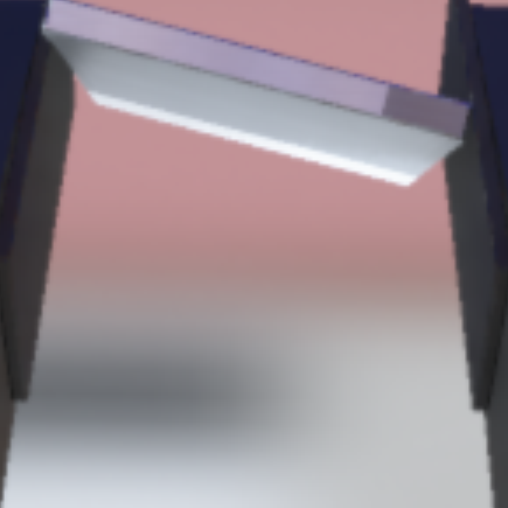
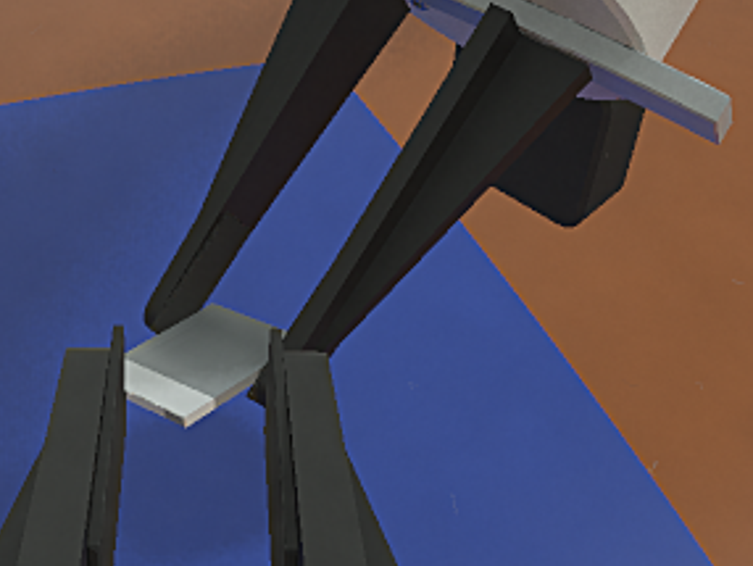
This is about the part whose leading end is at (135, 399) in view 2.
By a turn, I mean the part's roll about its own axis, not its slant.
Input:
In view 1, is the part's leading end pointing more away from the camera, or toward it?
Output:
away
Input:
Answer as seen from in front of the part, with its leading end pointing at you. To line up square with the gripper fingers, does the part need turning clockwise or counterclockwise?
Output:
clockwise
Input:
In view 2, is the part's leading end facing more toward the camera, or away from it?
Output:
toward
